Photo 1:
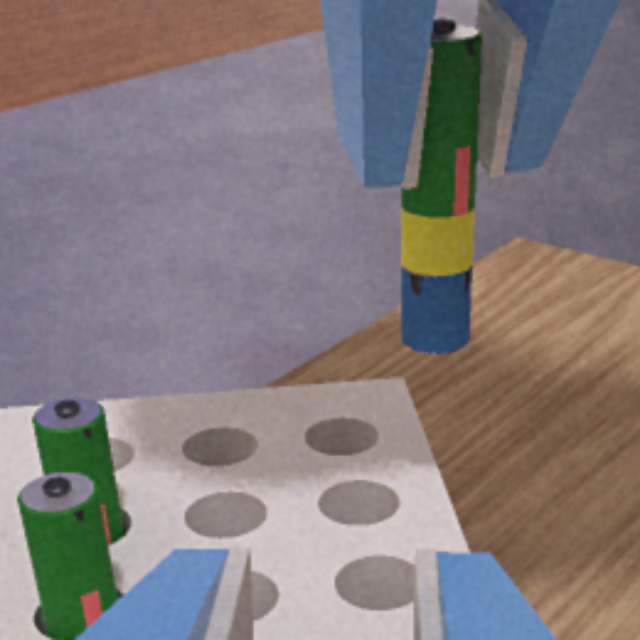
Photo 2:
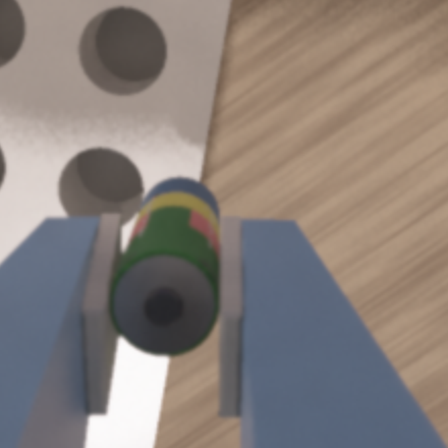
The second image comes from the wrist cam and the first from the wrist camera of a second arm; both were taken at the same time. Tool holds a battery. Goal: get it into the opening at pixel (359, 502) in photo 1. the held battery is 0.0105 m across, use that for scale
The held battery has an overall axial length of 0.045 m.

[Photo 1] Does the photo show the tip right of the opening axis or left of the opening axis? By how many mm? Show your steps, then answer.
Tip at (435, 341), opening at (359, 502)
Gap along the axis ≈ 25.8 mm
Pushed straight in, it lands at (431, 483)
Its miss has a component of 72.3 px right
Scale that way ≈ 6.1 px/mm
Offset = 72.3 / 6.1 = 11.9 mm
Final answer: right, 11.9 mm

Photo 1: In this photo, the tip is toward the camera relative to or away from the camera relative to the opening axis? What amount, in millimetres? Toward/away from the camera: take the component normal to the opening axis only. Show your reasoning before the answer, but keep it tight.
Photo 1: tip at (435, 341), opening at (359, 502)
Photo 2: tip at (180, 215), opening at (101, 189)
Let g be the gap along the axis, d the offset away from photo 1's camera, and s the offset to the right in photo 1
s ≈ 11.9 mm
In photo 1 it looks 24.4 mm out along the axis: 0.83 g + 0.55 d - 0.02 s = 24.4
In photo 2 it looks -2.1 mm out along the axis: 0.21 g - 0.96 d - 0.17 s = -2.1
Solving: g = 25.9 mm, d = 5.7 mm
Final answer: away, 5.7 mm
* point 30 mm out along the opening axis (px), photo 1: (356, 332)
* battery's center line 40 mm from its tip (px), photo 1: (441, 64)
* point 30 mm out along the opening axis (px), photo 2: (76, 233)
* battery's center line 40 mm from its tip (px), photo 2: (166, 294)
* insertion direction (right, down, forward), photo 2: [0.01, -0.20, 0.98]
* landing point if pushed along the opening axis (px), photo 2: (186, 180)

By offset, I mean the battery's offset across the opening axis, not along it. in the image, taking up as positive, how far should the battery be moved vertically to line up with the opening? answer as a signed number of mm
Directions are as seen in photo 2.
-1.5 mm

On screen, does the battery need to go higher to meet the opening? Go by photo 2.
No
